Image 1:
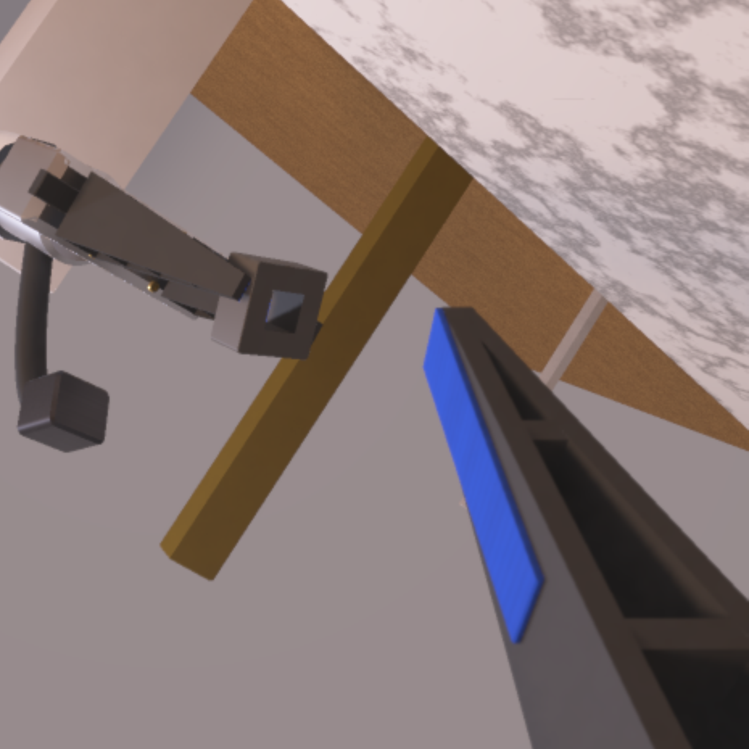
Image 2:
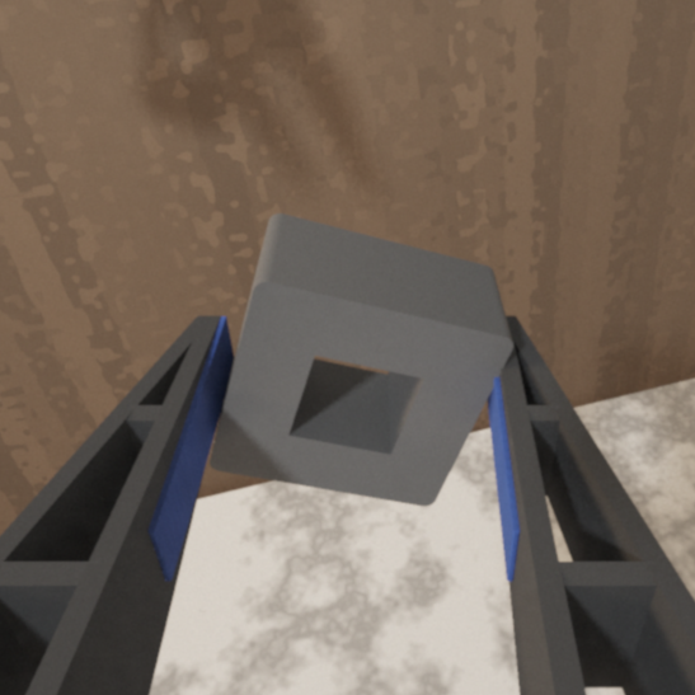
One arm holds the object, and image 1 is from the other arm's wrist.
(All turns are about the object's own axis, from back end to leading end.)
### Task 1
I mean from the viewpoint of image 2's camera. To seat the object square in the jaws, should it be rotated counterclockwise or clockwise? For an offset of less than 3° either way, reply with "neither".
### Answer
Counterclockwise
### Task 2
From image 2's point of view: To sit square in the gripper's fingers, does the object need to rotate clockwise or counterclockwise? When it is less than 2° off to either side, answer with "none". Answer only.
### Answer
Counterclockwise
